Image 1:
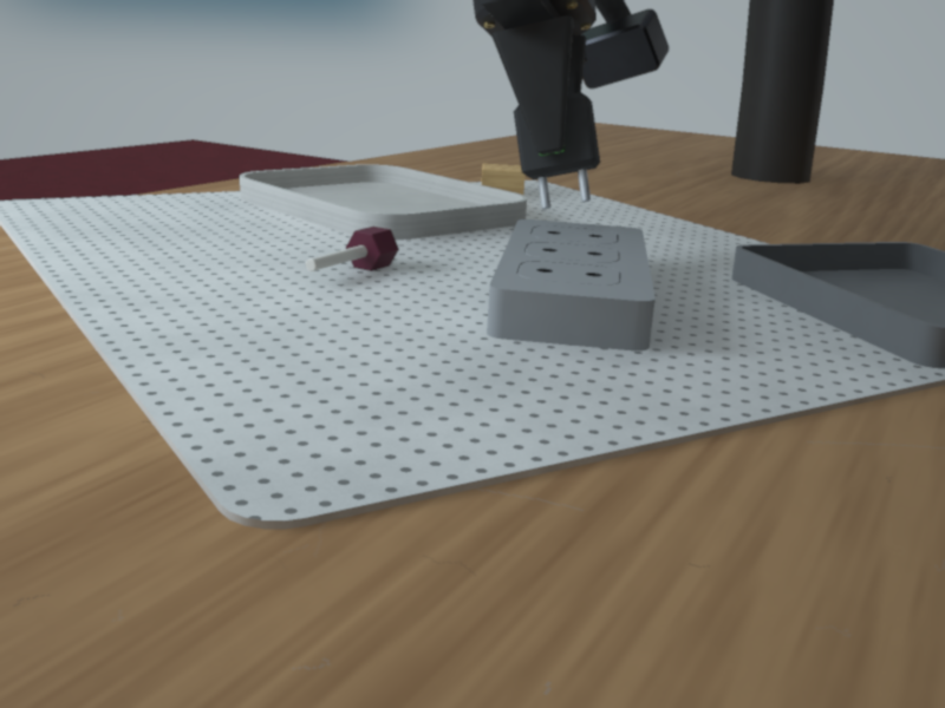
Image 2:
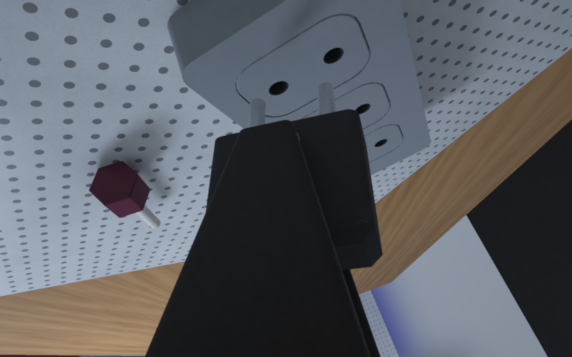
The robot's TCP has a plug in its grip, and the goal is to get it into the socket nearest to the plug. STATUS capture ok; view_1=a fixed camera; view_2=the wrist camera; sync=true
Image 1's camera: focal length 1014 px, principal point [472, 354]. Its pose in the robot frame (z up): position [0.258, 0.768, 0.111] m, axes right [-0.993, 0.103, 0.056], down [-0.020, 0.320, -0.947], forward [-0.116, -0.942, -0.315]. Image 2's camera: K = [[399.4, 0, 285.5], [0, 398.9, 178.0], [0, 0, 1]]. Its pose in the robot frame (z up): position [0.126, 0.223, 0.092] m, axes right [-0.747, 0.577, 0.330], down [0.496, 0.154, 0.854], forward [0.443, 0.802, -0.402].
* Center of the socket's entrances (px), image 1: [574, 234]
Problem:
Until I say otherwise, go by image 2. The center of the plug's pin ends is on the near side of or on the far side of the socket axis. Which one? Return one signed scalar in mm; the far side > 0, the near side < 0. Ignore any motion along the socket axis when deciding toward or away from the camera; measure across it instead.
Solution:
-9
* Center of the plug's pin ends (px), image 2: [290, 95]
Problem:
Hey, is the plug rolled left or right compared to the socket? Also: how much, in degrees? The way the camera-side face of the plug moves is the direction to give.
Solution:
Right, 9°
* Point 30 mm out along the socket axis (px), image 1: [580, 168]
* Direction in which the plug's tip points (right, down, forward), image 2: [0.00, -0.82, 0.57]
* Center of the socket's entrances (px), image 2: [305, 72]
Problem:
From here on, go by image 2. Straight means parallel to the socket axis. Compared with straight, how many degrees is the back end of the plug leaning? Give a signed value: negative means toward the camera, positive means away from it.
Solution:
-15°
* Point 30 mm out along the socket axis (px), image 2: [344, 155]
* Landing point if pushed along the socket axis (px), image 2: [277, 64]
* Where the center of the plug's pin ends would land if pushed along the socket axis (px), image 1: [564, 229]
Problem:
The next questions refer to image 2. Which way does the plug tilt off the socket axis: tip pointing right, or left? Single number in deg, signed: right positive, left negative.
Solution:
15
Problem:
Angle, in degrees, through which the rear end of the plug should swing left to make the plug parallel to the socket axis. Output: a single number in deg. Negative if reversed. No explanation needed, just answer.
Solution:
-15
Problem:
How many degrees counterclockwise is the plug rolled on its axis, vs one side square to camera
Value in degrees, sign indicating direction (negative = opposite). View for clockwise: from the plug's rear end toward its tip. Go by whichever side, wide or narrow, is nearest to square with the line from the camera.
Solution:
16
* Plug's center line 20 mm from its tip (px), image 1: [560, 162]
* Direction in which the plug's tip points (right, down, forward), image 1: [0.14, 0.99, 0.00]
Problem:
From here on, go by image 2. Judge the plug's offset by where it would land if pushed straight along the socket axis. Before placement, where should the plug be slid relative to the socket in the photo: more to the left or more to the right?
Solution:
It should be slid more to the right.
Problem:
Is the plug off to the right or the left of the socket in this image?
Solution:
The left
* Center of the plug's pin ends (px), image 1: [566, 205]
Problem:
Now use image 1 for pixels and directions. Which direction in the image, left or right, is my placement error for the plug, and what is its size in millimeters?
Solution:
Left, 5 mm
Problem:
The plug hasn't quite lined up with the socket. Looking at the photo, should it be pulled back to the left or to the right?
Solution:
It should be pulled back to the right.
